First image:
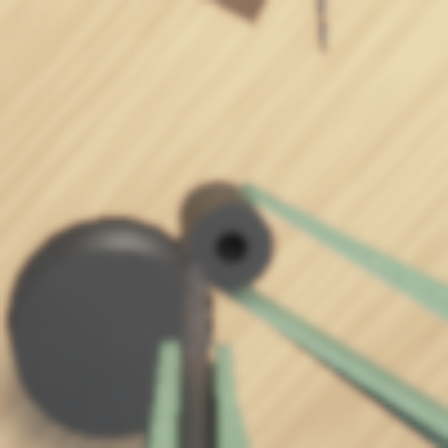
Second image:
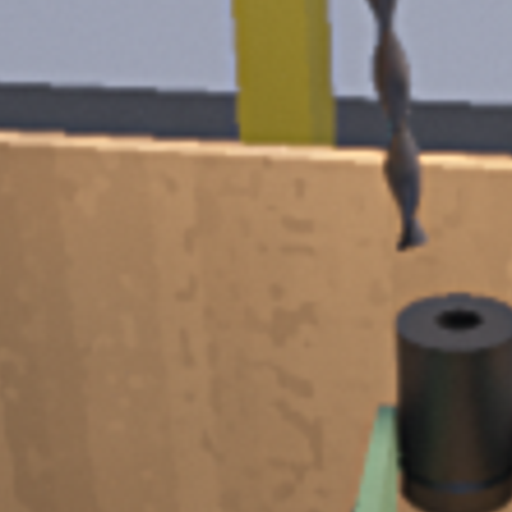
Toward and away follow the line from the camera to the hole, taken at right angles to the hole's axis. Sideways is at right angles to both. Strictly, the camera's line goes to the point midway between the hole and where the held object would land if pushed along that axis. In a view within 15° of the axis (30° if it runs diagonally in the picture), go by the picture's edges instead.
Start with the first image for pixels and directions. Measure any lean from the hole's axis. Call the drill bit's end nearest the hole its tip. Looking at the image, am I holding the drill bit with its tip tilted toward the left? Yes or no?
No

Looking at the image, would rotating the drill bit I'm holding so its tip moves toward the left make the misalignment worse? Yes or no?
No

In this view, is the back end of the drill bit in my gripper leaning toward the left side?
Yes

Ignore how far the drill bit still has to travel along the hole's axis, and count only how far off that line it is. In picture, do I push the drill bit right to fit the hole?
Yes

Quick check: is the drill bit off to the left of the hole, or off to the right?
It's off to the left.
